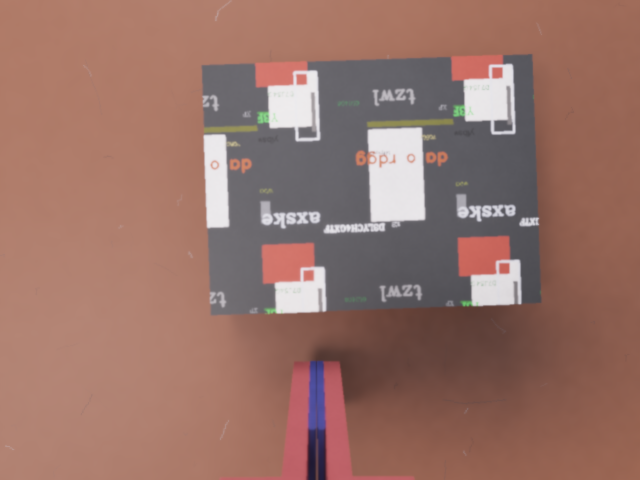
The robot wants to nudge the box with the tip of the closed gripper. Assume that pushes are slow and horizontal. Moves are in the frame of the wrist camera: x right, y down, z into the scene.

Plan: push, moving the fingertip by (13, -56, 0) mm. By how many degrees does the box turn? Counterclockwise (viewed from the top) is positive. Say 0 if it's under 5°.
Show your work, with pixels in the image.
The push goes from (316, 388) to (357, 218).
In the image, it goes mostly up.
The center of mass is at (367, 189).
The push's line passes through the center of mass.
Pushing up, through the center of mass, slides it with almost no turn.
Answer: 0

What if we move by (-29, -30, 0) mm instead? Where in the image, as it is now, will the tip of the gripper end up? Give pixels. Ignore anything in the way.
(226, 296)
